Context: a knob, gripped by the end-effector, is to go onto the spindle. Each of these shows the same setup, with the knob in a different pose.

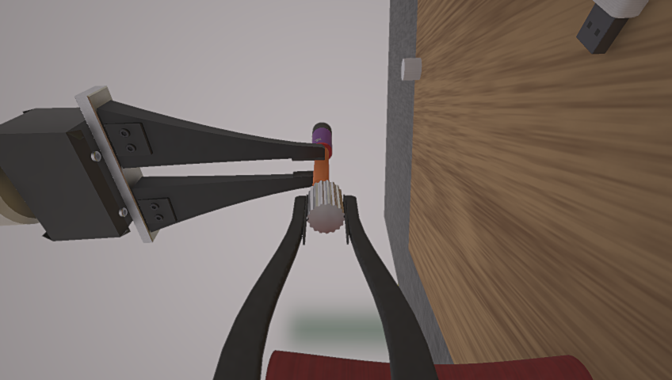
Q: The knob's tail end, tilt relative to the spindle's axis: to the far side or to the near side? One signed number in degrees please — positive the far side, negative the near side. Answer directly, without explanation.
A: -1
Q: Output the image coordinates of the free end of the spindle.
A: x=321, y=186
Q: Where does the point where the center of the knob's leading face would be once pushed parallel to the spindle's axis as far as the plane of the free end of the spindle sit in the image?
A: x=325, y=185

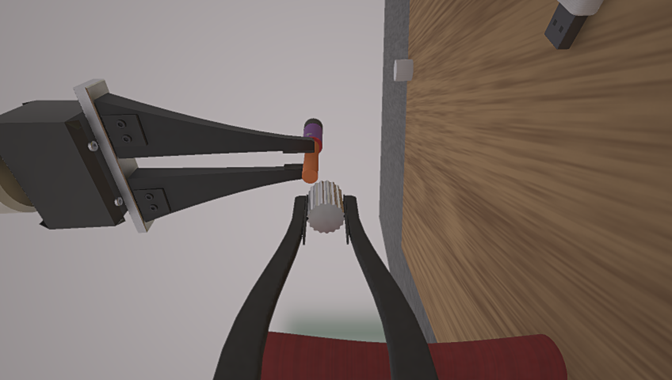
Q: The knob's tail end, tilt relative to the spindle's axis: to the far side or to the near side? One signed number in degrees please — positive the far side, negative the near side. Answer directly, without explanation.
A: -2
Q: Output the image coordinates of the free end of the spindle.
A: x=310, y=176
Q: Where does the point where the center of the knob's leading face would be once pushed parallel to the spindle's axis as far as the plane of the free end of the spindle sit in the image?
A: x=324, y=176

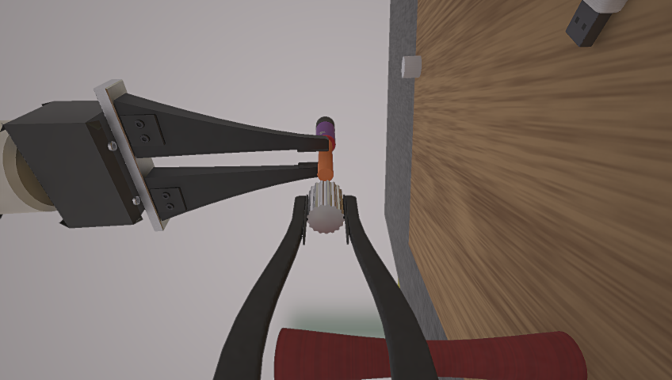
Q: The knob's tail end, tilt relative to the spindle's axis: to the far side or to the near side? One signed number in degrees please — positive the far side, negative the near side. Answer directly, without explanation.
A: 0
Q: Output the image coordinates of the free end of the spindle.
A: x=325, y=175
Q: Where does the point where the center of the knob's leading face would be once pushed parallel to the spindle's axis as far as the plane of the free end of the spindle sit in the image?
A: x=325, y=175

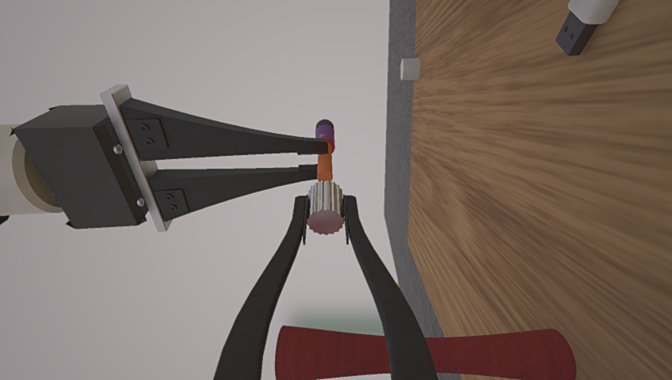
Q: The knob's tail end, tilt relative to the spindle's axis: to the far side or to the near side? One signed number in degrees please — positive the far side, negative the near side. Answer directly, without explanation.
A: 7
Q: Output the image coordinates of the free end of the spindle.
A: x=324, y=177
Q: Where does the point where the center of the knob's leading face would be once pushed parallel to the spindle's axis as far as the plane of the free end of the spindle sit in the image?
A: x=325, y=171
